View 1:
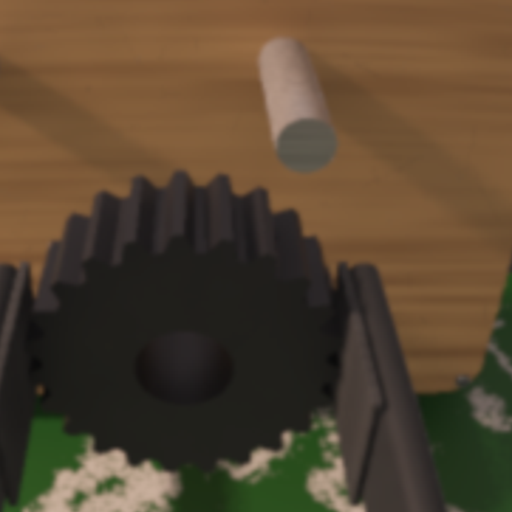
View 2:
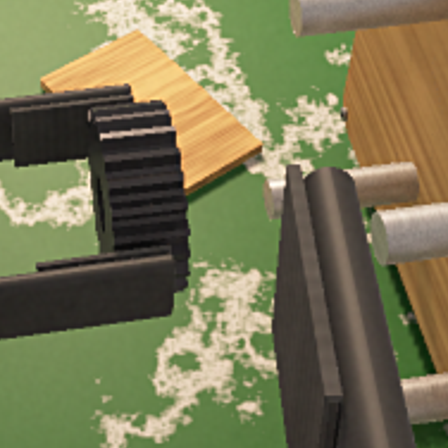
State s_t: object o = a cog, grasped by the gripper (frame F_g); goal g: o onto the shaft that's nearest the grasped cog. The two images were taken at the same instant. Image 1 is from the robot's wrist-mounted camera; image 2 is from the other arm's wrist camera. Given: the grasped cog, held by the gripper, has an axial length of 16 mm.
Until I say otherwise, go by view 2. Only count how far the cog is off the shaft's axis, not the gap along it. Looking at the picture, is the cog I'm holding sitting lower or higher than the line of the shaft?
higher
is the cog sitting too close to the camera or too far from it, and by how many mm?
too far from the camera, 16.7 mm
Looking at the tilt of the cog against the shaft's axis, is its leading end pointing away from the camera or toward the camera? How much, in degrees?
0.4 degrees toward
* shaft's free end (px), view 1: [306, 145]
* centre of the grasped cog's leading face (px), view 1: [185, 296]
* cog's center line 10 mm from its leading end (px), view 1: [184, 341]
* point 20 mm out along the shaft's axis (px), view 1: [320, 202]
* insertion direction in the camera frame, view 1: [0.00, -0.61, 0.79]
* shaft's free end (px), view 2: [379, 238]
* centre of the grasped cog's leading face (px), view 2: [171, 195]
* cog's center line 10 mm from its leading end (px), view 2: [126, 201]
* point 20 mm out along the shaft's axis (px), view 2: [286, 250]
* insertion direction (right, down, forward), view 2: [0.99, -0.13, 0.11]
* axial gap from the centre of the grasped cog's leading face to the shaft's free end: 39.9 mm
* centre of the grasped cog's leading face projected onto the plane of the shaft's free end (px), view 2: [347, 173]
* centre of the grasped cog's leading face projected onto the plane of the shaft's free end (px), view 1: [186, 164]
